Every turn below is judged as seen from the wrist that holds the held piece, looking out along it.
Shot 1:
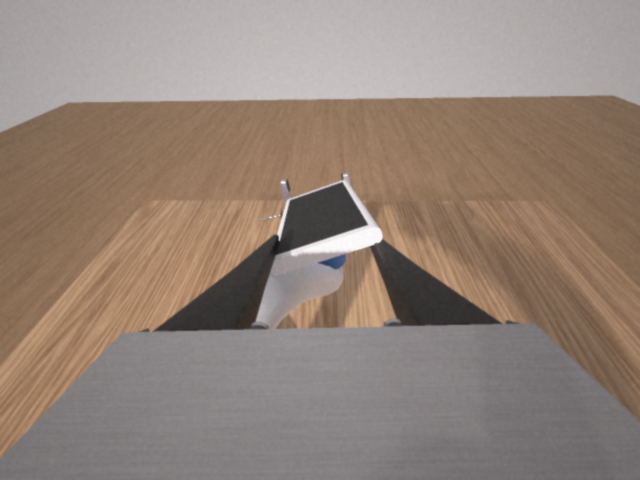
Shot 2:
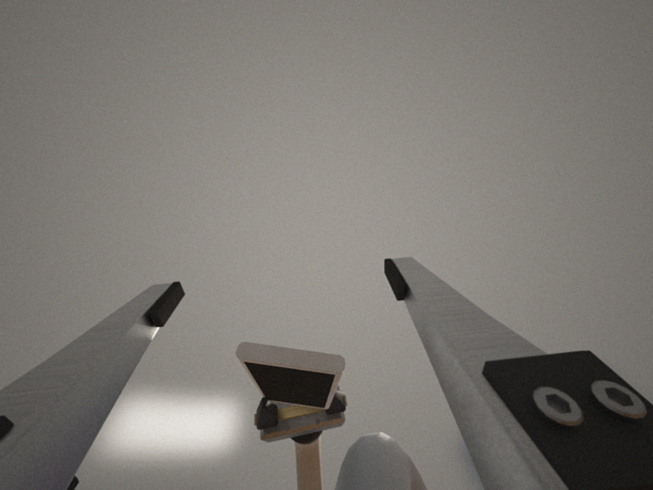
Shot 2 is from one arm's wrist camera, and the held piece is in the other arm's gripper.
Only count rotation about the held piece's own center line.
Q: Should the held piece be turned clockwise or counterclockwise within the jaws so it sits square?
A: clockwise
